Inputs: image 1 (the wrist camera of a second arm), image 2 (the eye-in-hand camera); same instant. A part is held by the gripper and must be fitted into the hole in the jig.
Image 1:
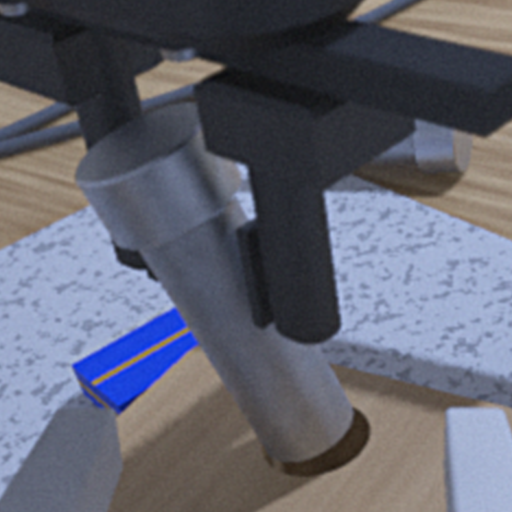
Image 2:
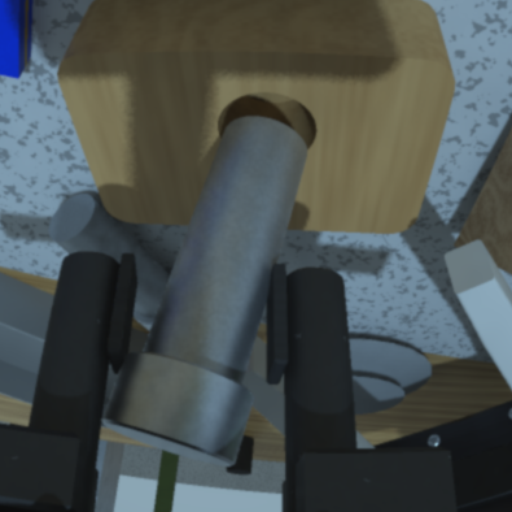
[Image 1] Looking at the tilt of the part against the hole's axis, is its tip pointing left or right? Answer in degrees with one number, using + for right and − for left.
12
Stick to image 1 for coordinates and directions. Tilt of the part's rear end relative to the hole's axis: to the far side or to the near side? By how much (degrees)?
Far side, 4 deg
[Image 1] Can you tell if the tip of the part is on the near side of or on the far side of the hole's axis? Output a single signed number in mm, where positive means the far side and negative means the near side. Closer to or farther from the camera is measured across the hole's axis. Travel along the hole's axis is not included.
-1
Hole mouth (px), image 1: x=316, y=438
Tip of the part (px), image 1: x=308, y=427
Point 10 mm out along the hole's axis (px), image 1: x=304, y=395
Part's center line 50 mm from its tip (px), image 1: x=170, y=194
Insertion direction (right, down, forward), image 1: [0.16, 0.79, 0.59]
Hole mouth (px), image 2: x=266, y=129
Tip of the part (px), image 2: x=265, y=145
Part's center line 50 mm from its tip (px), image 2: x=184, y=390
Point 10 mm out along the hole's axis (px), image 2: x=263, y=167
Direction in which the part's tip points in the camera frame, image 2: [0.28, -0.85, 0.45]
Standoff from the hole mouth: 3 mm
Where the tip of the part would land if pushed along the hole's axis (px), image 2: x=266, y=133
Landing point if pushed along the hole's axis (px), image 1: x=312, y=441
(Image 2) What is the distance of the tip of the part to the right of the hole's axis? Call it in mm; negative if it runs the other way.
0
